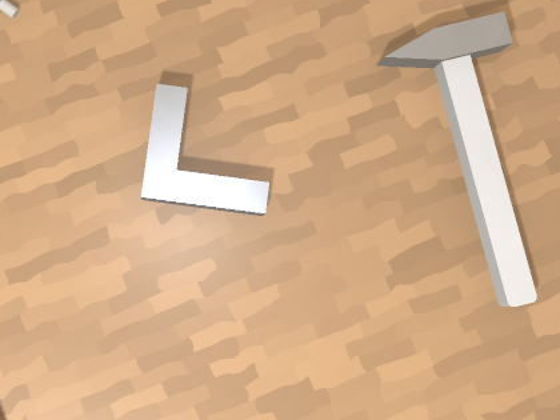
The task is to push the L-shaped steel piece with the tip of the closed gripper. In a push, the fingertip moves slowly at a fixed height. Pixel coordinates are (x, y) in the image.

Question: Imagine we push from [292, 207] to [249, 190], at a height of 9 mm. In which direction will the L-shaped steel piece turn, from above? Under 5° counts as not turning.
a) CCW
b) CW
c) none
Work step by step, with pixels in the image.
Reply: In the image, it goes mostly left.
The center of mass is at [189, 166].
The push's line passes through the center of mass.
Pushing left, through the center of mass, slides it with almost no turn.
Answer: c
